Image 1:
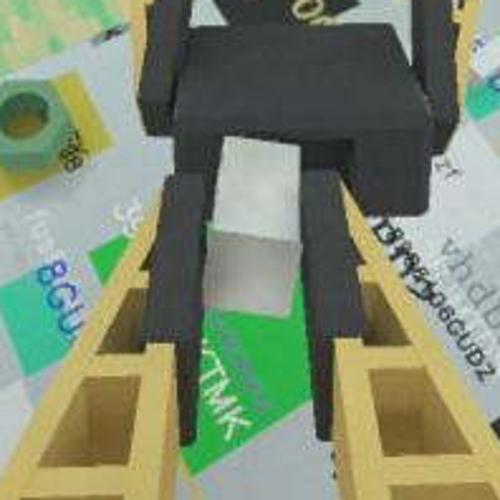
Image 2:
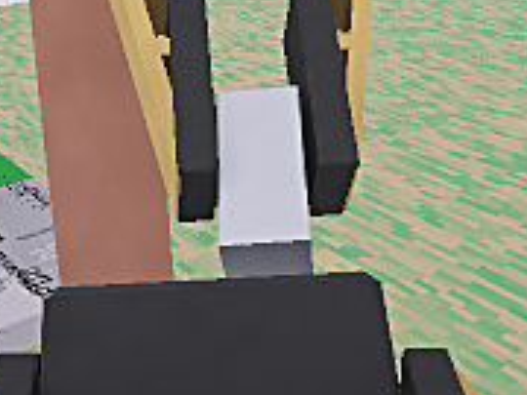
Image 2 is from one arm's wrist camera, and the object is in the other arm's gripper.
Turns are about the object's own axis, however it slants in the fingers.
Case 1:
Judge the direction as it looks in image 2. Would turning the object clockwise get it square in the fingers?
Yes

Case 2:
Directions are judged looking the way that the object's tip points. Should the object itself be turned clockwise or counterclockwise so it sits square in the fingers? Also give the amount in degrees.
Counterclockwise, 9.0 degrees

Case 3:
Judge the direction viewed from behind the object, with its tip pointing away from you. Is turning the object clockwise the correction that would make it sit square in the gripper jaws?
No
